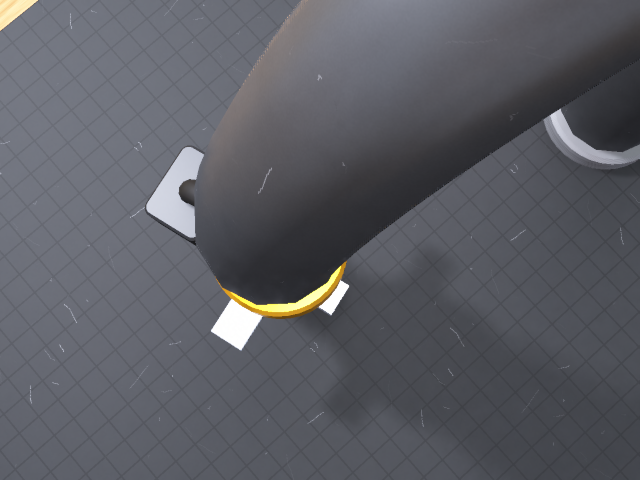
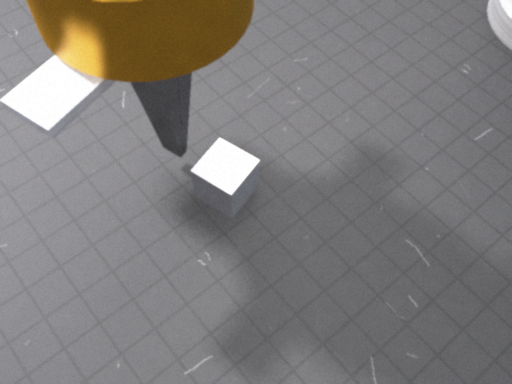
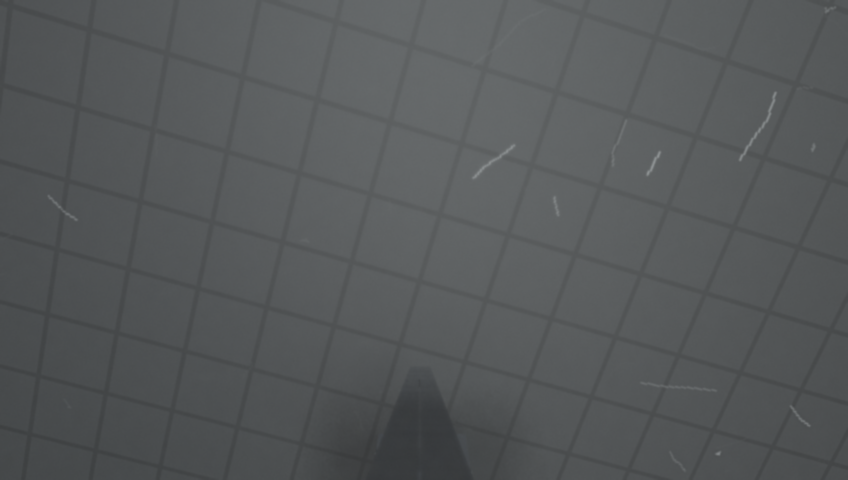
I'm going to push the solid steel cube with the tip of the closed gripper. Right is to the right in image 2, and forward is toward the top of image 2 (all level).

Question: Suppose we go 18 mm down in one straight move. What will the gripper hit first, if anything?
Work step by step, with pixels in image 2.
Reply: Path of the gripper's tip: [175, 150] to [178, 170]
Height above the table: 11 mm to -7 mm
After 12 mm, a finger hits the table at [168, 161].
Answer: The table
